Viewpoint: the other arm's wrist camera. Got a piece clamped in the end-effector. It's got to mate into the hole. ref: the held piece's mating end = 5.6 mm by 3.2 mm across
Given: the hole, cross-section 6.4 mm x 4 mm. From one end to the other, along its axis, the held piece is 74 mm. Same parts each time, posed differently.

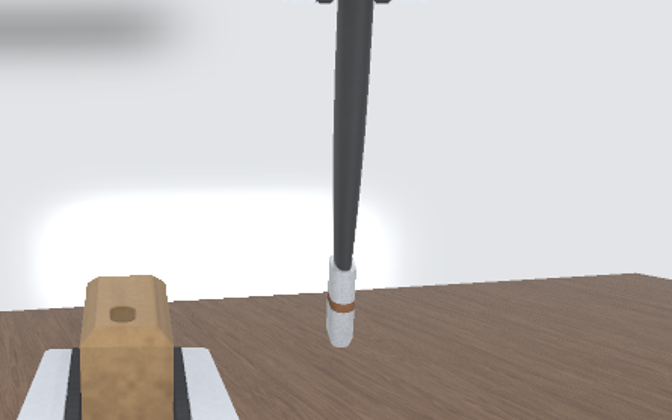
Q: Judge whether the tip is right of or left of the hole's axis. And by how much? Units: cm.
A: Right, 3.22 cm
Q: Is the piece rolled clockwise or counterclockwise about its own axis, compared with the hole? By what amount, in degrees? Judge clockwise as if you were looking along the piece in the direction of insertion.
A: Clockwise, 3.9 degrees
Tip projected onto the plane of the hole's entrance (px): (338, 346)

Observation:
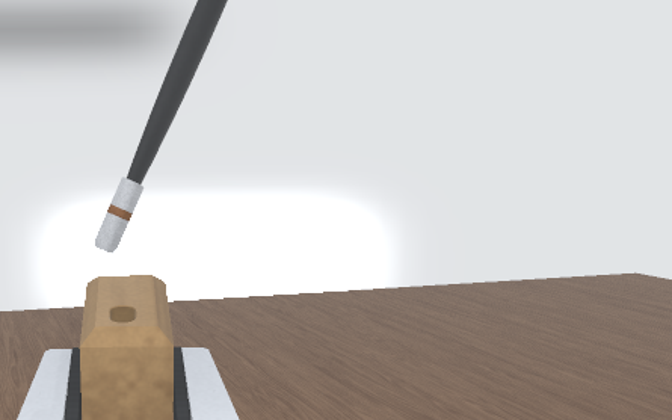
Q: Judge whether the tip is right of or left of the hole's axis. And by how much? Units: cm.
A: Left, 0.29 cm
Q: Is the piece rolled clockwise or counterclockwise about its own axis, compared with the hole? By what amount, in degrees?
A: Clockwise, 23.2 degrees
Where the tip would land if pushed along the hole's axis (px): (104, 286)

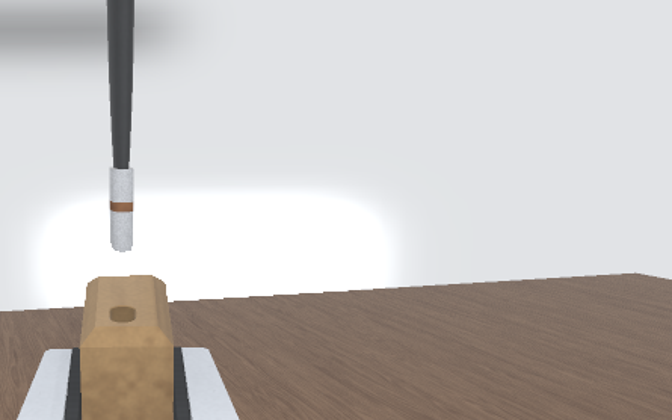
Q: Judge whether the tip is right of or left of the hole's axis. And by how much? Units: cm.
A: 0.00 cm
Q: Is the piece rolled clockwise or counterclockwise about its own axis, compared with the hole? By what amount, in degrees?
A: Counterclockwise, 11.1 degrees
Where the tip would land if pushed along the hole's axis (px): (122, 313)

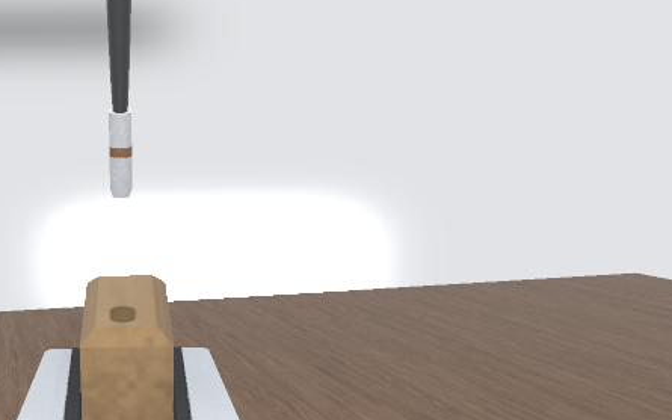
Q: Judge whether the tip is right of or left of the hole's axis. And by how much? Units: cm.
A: 0.00 cm
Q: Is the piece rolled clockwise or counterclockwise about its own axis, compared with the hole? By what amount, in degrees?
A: 0.0 degrees
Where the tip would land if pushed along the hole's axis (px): (122, 313)

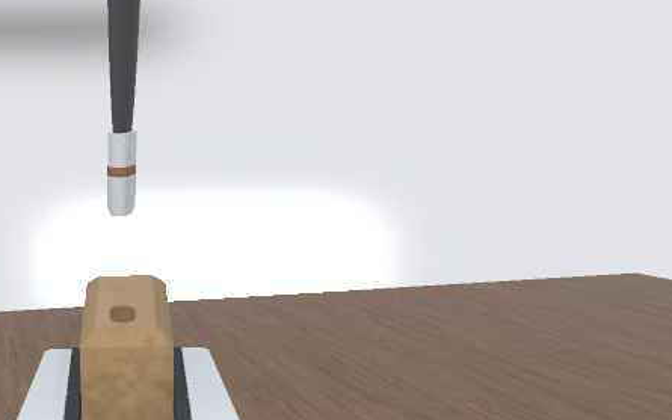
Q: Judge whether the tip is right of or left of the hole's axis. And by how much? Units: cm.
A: 0.00 cm
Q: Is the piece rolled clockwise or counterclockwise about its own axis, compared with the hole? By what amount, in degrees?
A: Clockwise, 24.8 degrees
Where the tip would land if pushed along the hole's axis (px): (122, 310)

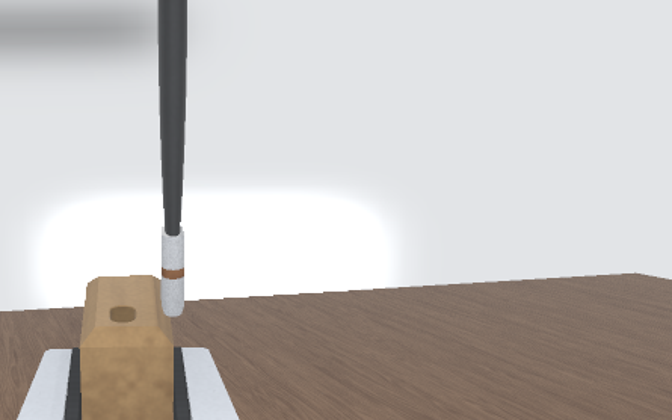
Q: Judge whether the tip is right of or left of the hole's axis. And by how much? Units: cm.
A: Right, 0.76 cm
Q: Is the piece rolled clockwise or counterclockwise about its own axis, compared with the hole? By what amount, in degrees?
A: 0.0 degrees
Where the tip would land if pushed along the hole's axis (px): (172, 331)

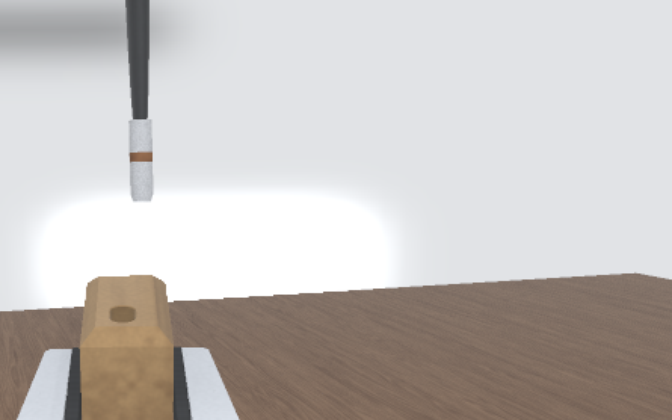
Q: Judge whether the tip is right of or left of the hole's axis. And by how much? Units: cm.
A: Right, 0.31 cm
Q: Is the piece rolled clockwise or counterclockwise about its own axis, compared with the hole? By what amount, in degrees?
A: Counterclockwise, 6.8 degrees
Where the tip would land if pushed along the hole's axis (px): (142, 302)

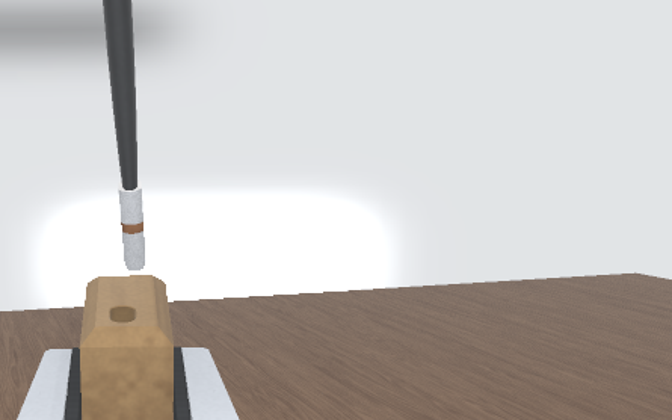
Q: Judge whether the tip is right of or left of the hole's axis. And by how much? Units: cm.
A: Right, 0.20 cm
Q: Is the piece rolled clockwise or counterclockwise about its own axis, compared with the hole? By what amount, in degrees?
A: 0.0 degrees
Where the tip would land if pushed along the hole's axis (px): (135, 325)
